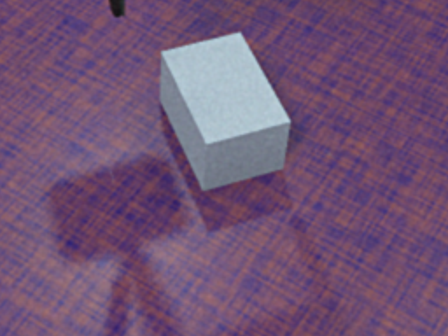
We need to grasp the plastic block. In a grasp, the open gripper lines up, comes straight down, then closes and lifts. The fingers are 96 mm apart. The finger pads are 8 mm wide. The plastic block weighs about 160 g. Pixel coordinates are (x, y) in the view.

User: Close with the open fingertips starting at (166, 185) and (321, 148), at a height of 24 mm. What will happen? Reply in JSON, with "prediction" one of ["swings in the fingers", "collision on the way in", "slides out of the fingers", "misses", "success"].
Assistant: {"prediction": "misses"}
